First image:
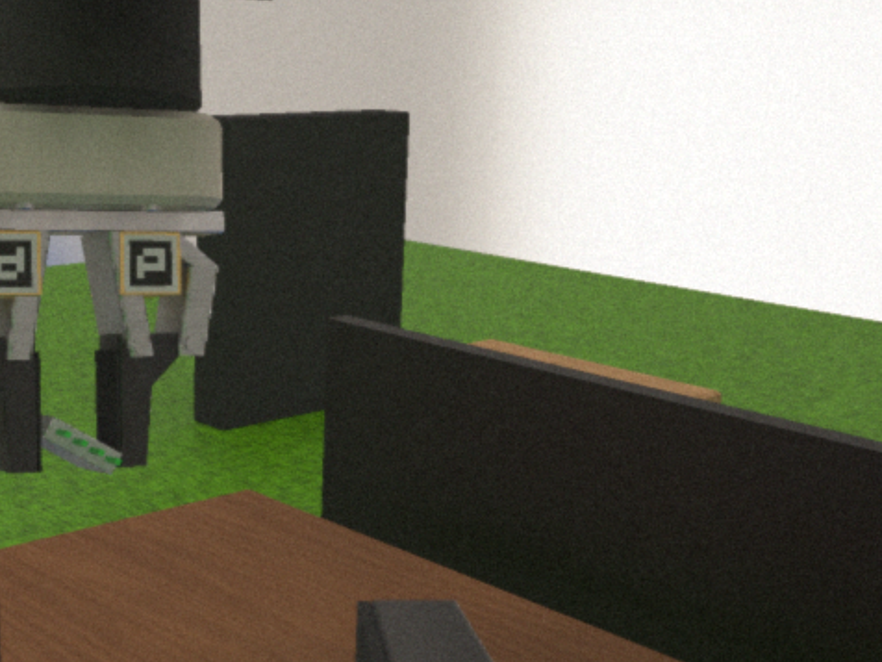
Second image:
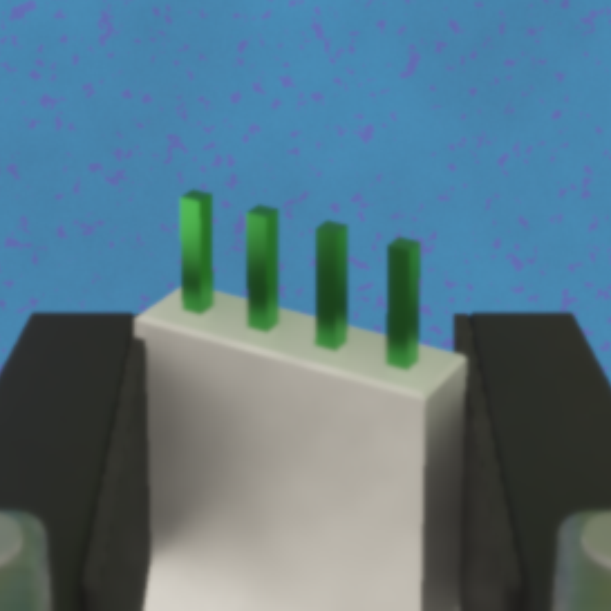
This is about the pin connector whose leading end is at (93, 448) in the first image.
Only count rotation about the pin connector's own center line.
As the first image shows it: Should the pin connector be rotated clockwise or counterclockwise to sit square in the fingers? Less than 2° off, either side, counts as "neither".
counterclockwise
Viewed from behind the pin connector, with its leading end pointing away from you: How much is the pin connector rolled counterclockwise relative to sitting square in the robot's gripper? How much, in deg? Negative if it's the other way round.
30
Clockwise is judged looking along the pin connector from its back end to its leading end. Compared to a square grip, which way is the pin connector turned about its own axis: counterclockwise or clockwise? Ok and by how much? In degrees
30° counterclockwise
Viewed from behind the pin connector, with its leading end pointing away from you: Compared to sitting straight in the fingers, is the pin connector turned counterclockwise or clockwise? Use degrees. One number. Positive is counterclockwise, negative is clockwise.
30
